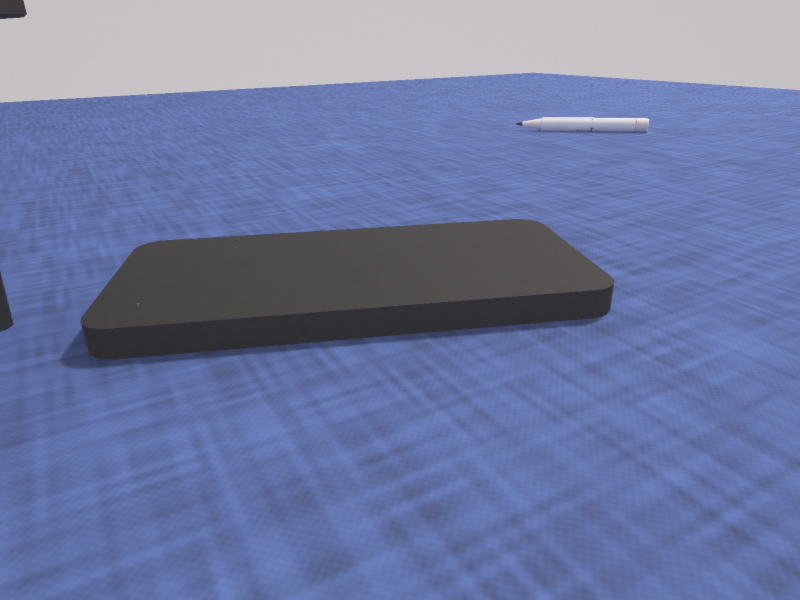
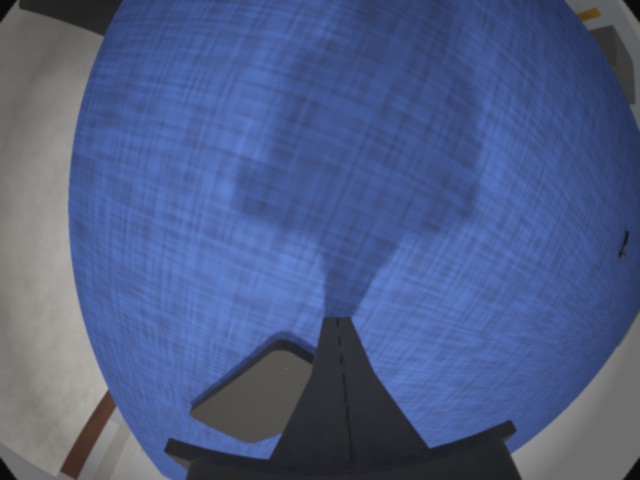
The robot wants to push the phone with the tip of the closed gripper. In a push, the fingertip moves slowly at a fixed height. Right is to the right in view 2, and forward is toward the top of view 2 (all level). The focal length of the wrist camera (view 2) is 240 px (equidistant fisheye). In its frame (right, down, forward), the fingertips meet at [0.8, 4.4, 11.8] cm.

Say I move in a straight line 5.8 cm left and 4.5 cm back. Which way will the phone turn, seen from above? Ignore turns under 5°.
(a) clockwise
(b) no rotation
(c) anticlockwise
c

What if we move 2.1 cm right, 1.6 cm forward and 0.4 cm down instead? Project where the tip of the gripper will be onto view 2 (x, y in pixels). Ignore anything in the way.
[378, 293]

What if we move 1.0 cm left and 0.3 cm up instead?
[317, 328]
